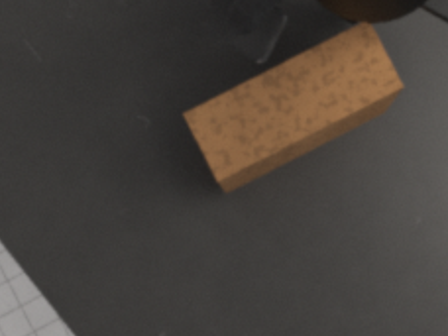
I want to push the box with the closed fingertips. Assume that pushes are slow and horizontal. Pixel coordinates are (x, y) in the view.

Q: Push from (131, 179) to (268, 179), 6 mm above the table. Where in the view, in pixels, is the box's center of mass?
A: (292, 113)

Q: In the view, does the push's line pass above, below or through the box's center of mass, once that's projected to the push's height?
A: Below it

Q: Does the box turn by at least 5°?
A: Yes
